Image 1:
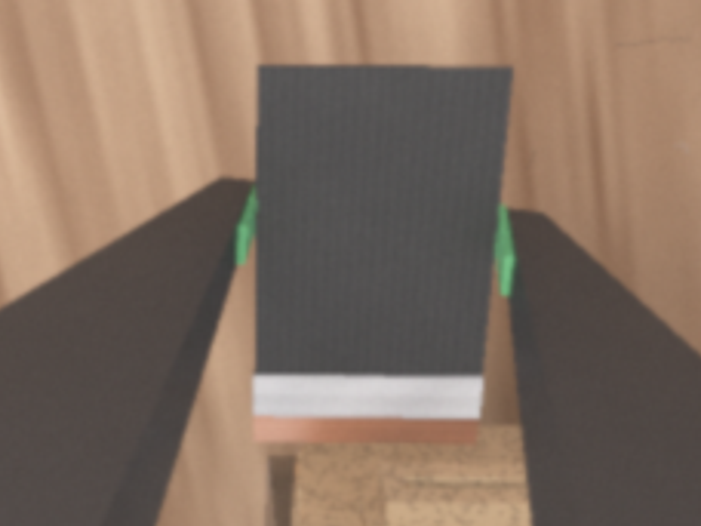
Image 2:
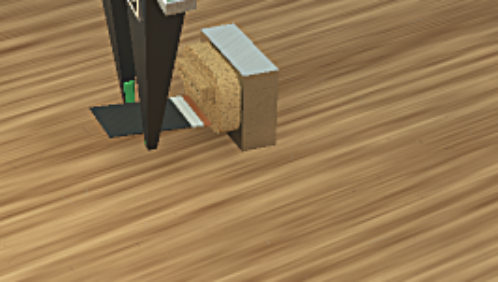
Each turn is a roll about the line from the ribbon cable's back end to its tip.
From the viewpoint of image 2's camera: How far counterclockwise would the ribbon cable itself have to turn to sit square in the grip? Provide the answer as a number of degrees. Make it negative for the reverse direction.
-8

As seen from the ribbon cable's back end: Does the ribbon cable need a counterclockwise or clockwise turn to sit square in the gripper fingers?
Clockwise

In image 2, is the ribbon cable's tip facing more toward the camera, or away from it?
Away

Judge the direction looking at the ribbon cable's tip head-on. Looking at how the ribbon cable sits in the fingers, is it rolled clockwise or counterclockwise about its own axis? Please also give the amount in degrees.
8° clockwise
